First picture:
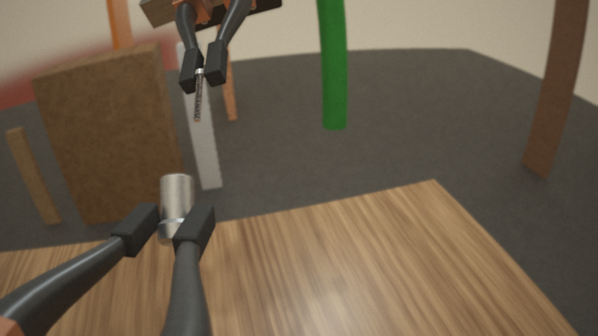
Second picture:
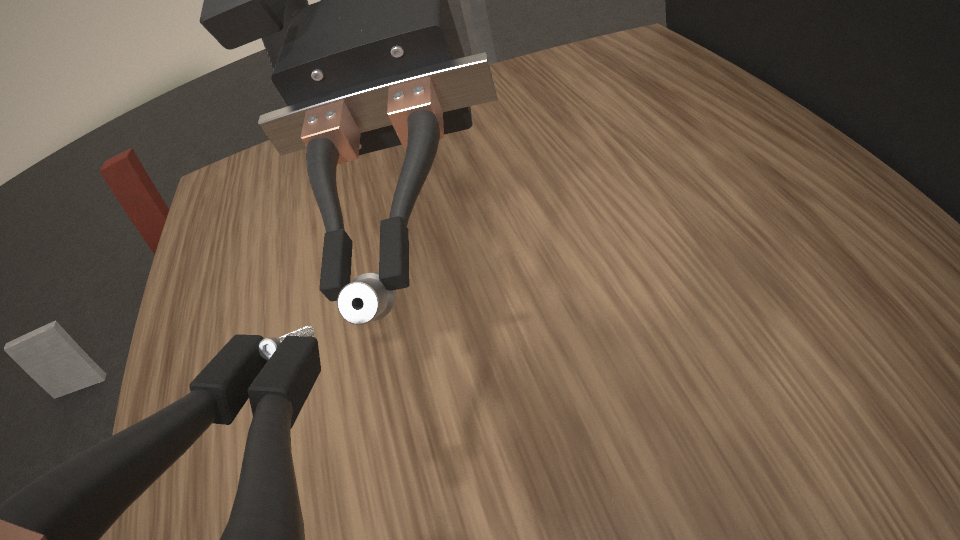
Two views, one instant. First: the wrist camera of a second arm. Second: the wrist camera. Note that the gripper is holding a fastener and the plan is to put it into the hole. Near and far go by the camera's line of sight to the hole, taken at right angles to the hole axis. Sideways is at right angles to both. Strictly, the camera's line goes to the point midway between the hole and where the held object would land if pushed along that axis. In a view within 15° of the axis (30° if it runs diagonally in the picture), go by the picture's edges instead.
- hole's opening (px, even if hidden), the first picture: (176,178)
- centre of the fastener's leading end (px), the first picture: (196,120)
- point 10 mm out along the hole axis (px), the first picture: (176,153)
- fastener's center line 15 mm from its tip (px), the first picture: (199,88)
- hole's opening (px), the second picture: (357,303)
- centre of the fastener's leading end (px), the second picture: (309,331)
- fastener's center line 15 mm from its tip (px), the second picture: (284,342)
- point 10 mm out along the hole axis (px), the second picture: (349,308)
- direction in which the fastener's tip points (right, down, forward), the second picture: [0.08, -0.04, 1.00]
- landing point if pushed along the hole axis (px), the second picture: (335,317)
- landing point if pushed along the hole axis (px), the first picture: (197,178)
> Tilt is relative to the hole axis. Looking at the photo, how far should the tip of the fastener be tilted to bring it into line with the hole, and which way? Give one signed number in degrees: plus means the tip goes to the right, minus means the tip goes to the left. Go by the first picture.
3°
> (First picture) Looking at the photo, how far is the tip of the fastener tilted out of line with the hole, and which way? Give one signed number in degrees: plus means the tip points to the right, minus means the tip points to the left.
-3°
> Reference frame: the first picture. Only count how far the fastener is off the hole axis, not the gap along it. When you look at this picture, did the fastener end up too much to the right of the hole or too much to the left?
right
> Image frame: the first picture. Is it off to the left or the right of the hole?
right
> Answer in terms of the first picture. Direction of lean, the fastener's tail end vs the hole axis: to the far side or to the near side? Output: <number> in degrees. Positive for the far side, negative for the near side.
-2
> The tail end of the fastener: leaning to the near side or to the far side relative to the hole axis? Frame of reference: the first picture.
near side
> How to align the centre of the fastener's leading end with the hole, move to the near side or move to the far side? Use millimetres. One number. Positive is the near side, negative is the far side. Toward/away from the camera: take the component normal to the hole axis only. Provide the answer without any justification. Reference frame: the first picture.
0.5
